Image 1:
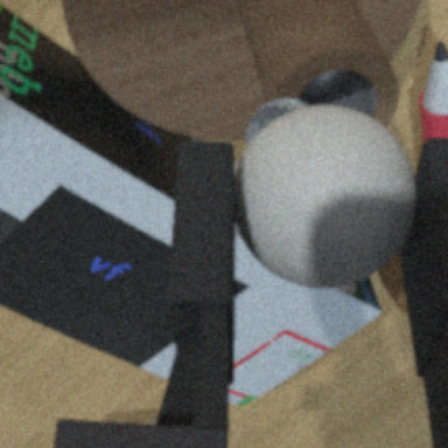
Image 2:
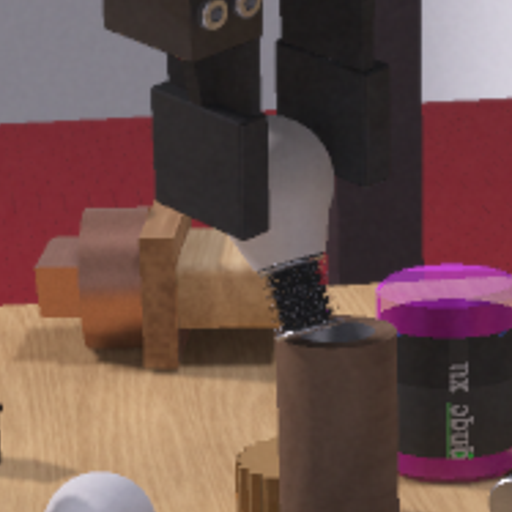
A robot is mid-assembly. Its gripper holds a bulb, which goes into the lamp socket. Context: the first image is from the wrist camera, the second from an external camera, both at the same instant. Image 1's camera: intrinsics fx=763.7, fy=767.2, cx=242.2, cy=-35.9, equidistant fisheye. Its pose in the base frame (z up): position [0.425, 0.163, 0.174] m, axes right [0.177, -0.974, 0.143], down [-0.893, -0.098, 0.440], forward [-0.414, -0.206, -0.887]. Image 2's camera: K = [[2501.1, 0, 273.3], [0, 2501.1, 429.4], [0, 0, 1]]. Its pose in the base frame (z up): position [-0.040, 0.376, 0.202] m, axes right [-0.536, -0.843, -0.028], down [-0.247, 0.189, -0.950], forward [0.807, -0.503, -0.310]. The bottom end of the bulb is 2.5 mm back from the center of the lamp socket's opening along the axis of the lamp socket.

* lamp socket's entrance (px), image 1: (336, 105)
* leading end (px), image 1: (284, 134)
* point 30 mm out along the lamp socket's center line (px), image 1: (385, 225)
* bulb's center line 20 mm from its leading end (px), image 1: (308, 173)
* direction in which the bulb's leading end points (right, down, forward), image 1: [-0.13, -0.08, 0.99]
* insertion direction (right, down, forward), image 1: [-0.14, -0.44, 0.89]
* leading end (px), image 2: (310, 332)
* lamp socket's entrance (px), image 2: (335, 331)
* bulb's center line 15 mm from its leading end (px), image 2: (288, 256)
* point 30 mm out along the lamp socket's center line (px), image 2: (332, 180)
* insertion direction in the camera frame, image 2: [0.03, 0.95, 0.31]
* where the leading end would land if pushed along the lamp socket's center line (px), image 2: (310, 345)
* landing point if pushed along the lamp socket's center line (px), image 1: (281, 125)

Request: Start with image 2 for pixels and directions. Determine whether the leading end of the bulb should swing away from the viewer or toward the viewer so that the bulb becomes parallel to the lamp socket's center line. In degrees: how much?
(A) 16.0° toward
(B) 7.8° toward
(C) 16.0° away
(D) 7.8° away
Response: C

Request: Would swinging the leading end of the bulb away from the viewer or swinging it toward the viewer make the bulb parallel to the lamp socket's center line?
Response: away

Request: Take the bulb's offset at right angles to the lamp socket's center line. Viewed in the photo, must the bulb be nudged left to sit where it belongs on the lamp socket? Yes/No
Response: No

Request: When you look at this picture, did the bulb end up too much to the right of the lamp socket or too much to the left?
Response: left

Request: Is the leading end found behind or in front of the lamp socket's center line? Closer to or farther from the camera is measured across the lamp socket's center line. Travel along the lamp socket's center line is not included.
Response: in front

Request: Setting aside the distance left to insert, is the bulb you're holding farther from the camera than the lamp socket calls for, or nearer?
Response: Nearer

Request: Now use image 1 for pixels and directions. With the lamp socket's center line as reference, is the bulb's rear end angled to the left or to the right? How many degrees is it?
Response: 6.6° right

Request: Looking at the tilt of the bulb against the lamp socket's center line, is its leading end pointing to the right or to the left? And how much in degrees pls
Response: 6.6° left
